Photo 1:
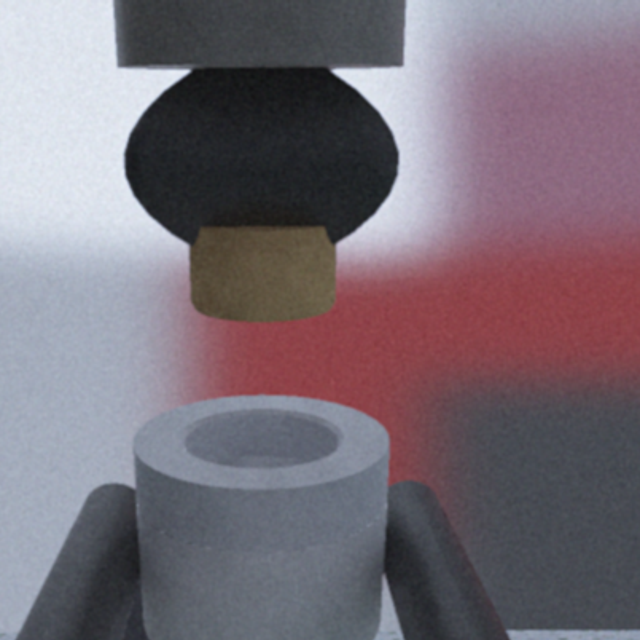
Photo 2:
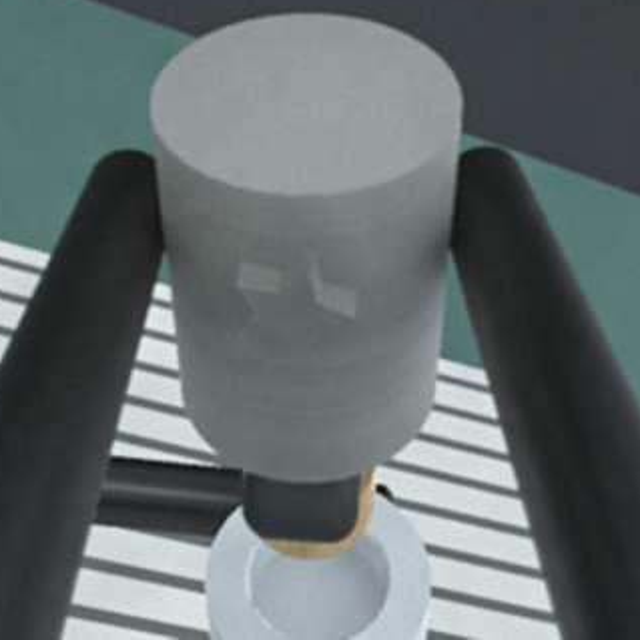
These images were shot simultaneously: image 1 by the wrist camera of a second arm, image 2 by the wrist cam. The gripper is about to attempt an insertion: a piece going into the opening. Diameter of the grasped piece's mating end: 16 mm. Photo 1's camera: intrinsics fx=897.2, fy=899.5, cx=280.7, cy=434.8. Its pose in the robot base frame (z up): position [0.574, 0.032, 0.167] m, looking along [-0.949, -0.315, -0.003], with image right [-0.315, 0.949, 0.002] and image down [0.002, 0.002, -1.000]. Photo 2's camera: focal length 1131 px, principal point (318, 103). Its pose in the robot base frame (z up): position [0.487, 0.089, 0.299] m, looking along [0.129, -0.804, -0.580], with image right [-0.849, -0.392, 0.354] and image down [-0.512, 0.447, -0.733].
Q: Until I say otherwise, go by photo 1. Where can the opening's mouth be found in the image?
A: (261, 436)

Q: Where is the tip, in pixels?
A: (263, 305)

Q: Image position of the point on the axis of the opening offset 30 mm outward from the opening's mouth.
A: (259, 171)

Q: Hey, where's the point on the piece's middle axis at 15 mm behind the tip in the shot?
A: (261, 163)

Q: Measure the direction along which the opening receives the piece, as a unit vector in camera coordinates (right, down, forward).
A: [0.00, 0.93, 0.36]

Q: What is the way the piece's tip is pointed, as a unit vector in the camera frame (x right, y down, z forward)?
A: [0.00, 0.93, 0.36]

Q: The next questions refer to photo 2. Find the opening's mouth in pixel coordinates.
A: (317, 574)

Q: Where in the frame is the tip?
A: (309, 504)

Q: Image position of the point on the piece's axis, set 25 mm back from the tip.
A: (308, 369)

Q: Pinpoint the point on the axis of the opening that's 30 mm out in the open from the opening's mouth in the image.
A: (317, 430)

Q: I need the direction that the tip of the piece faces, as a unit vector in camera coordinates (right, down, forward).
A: [0.00, 0.81, 0.58]

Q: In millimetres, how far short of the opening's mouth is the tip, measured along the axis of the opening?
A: 15.8 mm

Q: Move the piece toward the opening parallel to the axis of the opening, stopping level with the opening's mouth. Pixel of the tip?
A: (310, 575)

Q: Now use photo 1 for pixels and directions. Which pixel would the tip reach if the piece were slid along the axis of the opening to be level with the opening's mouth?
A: (264, 439)

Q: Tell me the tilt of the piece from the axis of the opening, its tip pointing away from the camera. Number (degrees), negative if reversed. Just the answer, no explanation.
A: 0

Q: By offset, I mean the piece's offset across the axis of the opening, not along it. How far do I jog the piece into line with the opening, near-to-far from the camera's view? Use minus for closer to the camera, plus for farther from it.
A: +1.0 mm

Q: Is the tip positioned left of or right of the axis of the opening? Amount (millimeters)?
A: 0.3 mm right
